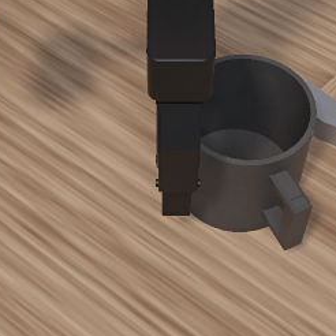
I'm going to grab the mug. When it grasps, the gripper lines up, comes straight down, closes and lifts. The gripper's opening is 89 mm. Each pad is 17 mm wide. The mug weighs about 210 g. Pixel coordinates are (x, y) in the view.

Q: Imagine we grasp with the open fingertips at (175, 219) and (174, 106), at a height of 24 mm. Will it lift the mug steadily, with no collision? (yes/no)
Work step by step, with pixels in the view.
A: Way in: clear.
The fingers overlap it by 56 mm from their tips.
They meet a corner or a slope.
That's too steep for friction to hold.
Answer: no
